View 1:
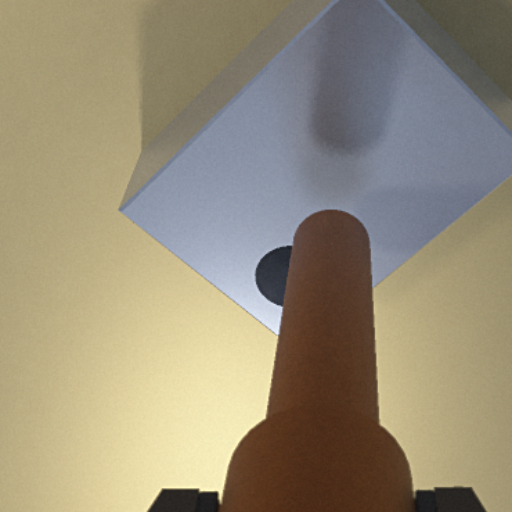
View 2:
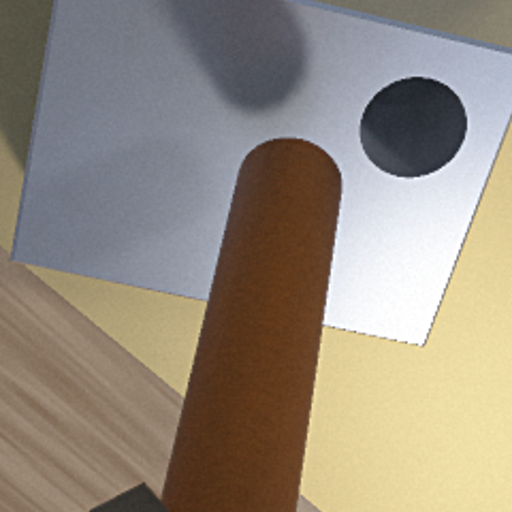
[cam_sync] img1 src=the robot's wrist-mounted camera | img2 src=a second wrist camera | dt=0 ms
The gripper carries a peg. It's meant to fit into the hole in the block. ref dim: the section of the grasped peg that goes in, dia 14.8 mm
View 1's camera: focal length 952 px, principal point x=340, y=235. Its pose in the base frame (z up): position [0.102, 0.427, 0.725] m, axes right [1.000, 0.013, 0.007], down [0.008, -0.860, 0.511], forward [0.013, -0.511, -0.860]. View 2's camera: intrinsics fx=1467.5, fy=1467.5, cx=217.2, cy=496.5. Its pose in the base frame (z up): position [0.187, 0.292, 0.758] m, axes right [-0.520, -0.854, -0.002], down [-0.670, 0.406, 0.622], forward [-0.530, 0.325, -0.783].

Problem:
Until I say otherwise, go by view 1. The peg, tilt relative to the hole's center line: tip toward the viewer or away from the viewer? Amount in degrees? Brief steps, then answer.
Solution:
Tip at x=331, y=245
50 mm back along its center line: x=324, y=375
If it were straight, that would be at x=331, y=425
The difference has a component of 45.9 px toward the viewer
At about 5.4 px/mm, that's 45.9 / 5.4 = 8.5 mm
Its back end leans asin(8.5 / 50) = 10° that way, so its tip points away from the viewer
So: Away, 10 degrees
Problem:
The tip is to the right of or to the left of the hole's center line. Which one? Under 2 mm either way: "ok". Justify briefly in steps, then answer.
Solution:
Tip at x=331, y=245, hole at x=292, y=277
Gap along the axis ≈ 14.6 mm
Pushed straight in, it lands at x=331, y=208
Its miss has a component of 36.9 px to the right
Scale that way ≈ 4.81 px/mm
Offset = 36.9 / 4.81 = 7.7 mm
So: Right
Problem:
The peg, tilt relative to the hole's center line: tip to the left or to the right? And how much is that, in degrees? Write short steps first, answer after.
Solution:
Tip at x=331, y=245
50 mm back along its center line: x=324, y=375
If it were straight, that would be at x=331, y=425
The difference has a component of 8.8 px to the left
At about 6.98 px/mm, that's 8.8 / 6.98 = 1.3 mm
Its back end leans asin(1.3 / 50) = 1° that way, so its tip points to the right
So: Right, 1 degree
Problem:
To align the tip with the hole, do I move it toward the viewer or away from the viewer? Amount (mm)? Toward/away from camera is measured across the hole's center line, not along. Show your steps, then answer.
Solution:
View 1: tip at x=331, y=245, hole at x=292, y=277
View 2: tip at x=289, y=184, hole at x=413, y=128
Let g be the gap along the axis, d the offset away from view 1's camera, and s the offset to the right in view 1
s ≈ 7.7 mm
In view 1 it looks -6.4 mm out along the axis: 0.55 g + 0.84 d - 0.03 s = -6.4
In view 2 it looks -18.3 mm across the axis (right is positive): 0.98 d - 0.21 s = -18.3
Solving: g = 14.8 mm, d = -17.0 mm
So: Away, 17.0 mm
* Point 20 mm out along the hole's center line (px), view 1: x=288, y=333
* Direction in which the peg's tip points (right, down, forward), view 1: [0.01, -0.36, 0.93]
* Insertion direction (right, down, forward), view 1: [-0.01, -0.51, 0.86]
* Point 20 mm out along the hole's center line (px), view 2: x=428, y=190
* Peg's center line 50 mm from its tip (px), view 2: x=245, y=419
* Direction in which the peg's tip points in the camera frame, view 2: [0.14, -0.69, 0.71]
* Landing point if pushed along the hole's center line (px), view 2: x=286, y=139
